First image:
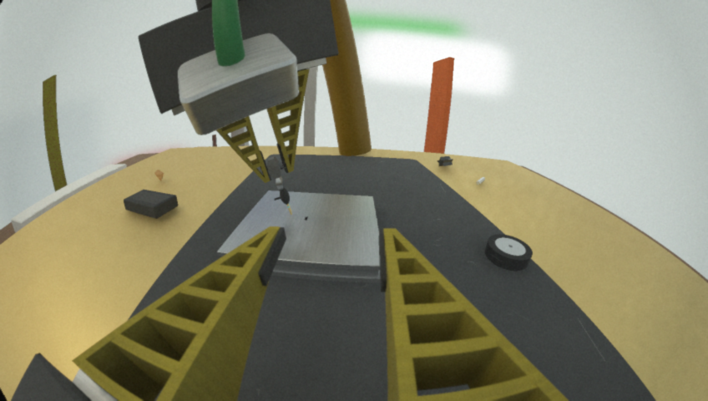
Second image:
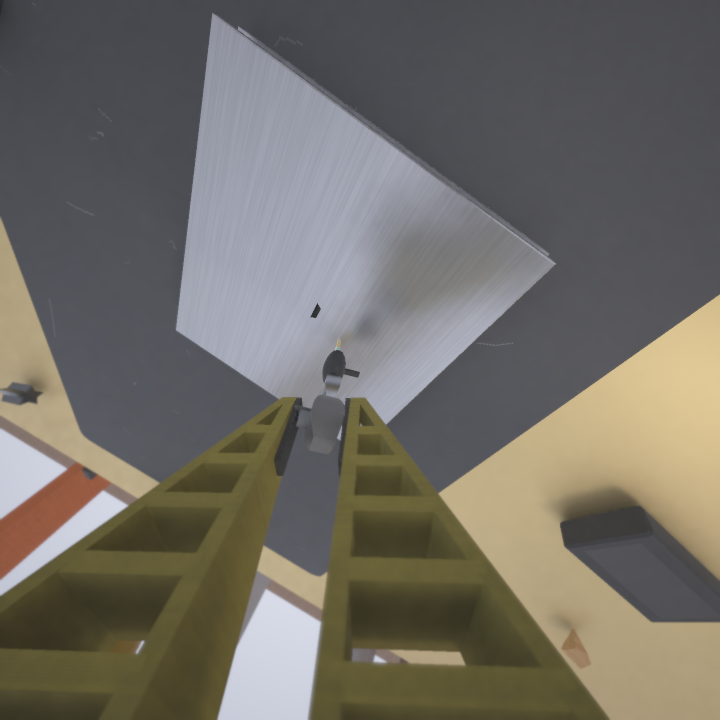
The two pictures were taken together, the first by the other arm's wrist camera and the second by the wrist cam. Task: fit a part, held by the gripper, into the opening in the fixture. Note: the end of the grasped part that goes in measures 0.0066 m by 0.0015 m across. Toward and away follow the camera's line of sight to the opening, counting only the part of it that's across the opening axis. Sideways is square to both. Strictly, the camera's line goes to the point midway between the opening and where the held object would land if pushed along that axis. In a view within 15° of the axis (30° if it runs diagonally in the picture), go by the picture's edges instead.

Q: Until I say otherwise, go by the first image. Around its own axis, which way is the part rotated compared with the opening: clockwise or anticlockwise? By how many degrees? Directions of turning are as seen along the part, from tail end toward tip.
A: Anticlockwise, 13°
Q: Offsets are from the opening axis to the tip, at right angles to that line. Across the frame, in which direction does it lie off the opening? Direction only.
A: left
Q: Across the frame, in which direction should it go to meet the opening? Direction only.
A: right
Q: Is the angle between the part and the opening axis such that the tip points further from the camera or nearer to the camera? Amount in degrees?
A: Further, 6°
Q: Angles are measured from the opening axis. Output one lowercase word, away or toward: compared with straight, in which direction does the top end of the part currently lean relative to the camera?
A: toward
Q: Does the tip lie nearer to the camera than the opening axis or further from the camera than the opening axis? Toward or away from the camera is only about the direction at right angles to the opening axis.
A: Further
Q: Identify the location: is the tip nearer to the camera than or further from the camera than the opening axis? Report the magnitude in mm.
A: Further, 10.1 mm
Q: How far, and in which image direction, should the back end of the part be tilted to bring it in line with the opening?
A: 16° to the right
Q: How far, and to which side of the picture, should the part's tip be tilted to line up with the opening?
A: 16° to the left
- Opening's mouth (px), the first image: (306, 218)
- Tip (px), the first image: (291, 213)
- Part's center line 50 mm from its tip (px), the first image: (273, 165)
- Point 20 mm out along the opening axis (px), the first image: (305, 198)
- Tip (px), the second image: (338, 344)
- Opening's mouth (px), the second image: (316, 311)
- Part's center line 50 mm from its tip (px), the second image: (323, 427)
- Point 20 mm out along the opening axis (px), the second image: (292, 333)
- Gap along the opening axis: 1.2 mm
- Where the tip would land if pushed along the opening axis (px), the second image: (339, 342)
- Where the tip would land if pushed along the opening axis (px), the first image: (291, 214)
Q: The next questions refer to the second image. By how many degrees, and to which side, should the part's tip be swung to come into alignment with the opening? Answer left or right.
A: 13 degrees, right
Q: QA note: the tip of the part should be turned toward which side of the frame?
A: Right
